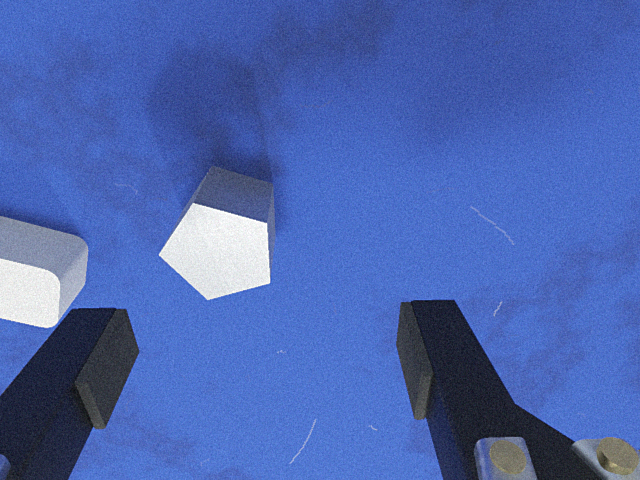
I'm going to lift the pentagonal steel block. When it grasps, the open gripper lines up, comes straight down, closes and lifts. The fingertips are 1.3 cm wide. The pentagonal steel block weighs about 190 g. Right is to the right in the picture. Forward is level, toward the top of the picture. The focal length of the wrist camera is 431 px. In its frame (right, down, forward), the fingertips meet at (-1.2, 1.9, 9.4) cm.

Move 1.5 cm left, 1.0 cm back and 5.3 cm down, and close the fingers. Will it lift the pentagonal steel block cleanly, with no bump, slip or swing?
Yes.

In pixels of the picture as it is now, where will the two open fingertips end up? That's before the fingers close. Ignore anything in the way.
(150, 243) and (322, 240)

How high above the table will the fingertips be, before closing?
1.9 cm
